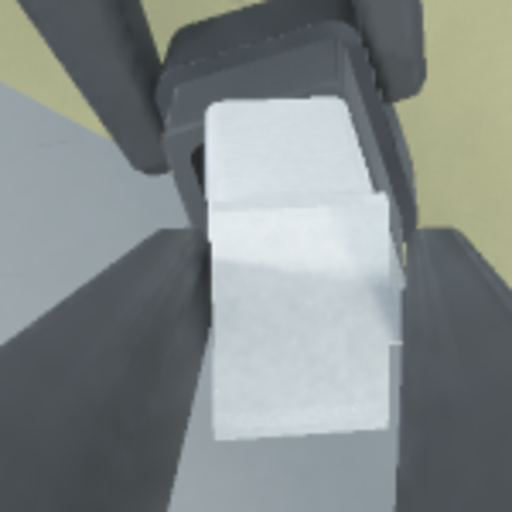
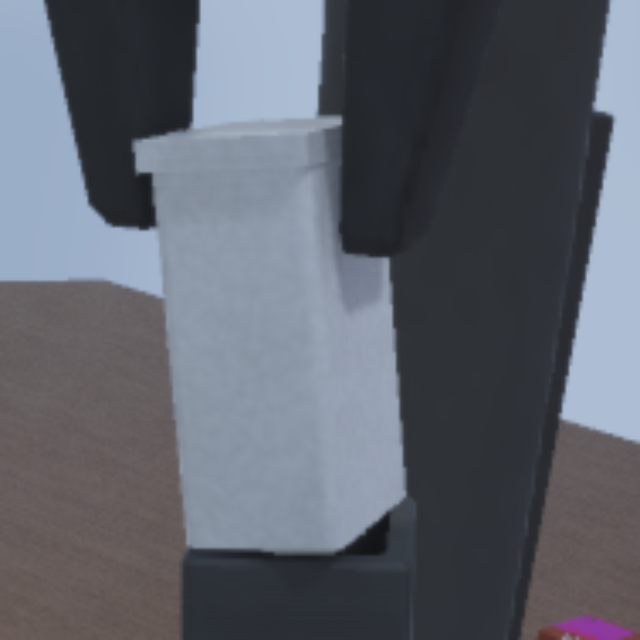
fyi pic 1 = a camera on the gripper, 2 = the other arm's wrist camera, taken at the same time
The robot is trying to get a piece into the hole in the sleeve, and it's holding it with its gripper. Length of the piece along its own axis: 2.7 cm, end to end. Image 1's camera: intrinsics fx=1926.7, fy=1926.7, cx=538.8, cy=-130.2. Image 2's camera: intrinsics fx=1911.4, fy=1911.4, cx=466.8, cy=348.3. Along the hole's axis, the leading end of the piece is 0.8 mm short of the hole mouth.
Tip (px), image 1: (277, 185)
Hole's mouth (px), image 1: (284, 210)
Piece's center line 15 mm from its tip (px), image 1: (289, 256)
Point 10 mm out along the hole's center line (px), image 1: (281, 262)
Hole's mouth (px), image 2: (306, 524)
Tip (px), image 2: (300, 523)
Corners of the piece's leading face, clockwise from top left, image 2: (181, 552), (265, 494), (410, 496), (340, 555)
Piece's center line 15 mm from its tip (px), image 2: (282, 303)
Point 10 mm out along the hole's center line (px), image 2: (308, 381)
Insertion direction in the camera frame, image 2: [-0.03, 0.98, 0.17]
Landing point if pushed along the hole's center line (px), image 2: (300, 534)
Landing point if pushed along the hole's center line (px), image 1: (277, 181)

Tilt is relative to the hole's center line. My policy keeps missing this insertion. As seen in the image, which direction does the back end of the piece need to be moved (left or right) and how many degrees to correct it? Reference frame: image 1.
Left, 5 degrees

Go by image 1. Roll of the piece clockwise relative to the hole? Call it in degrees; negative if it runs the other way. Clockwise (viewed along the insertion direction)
+17

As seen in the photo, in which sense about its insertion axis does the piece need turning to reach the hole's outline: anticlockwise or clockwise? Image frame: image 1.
anticlockwise

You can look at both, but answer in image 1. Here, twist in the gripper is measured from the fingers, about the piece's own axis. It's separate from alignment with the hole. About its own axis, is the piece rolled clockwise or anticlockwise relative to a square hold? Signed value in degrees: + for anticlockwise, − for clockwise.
0

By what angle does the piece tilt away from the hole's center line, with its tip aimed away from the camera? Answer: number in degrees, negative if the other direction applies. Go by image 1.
+2

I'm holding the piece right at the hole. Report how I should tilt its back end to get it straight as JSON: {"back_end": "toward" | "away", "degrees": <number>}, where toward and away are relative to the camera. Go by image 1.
{"back_end": "away", "degrees": 2}

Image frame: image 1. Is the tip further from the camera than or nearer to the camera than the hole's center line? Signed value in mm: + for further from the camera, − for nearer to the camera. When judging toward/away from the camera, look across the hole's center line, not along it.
-2.4

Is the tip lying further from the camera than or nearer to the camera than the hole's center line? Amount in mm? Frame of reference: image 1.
2.4 mm nearer

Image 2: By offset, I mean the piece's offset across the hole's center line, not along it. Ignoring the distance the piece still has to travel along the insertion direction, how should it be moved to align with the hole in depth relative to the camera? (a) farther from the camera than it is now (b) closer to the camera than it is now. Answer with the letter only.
a

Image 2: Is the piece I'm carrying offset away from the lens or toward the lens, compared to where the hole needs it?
It's offset toward the lens.
